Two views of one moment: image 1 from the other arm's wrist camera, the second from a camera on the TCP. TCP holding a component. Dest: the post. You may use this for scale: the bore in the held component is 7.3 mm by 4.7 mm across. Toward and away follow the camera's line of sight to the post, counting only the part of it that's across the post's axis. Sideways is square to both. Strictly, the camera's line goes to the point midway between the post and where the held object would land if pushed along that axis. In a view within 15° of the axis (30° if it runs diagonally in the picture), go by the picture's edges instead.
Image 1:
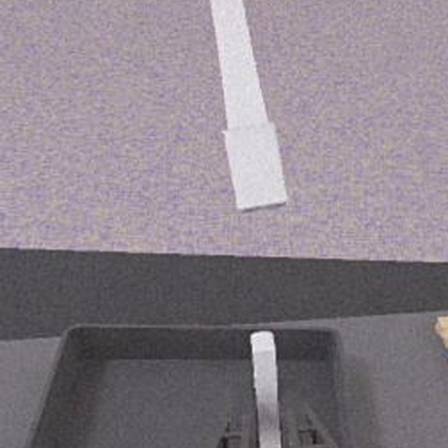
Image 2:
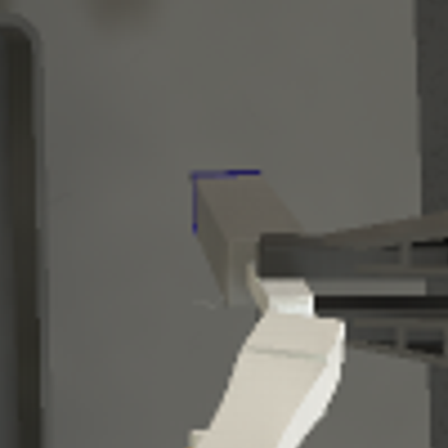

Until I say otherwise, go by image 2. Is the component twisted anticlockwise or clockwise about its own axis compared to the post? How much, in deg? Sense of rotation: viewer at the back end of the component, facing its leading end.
clockwise, 5°

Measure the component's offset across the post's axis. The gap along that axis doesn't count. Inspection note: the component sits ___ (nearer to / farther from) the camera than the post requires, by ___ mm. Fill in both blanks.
Nearer to, 3 mm

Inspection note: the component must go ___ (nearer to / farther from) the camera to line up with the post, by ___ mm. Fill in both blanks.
Farther from, 3 mm

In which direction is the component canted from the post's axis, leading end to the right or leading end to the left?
right
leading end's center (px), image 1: (264, 207)
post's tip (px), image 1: (262, 337)
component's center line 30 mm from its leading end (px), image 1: (233, 32)
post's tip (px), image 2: (292, 313)
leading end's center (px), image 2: (302, 344)
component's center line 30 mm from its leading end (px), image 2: (253, 434)
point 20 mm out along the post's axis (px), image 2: (312, 346)
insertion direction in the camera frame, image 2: [-0.10, -0.41, 0.91]
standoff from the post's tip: 26 mm
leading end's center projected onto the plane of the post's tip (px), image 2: (277, 300)
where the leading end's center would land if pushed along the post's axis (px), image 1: (271, 331)
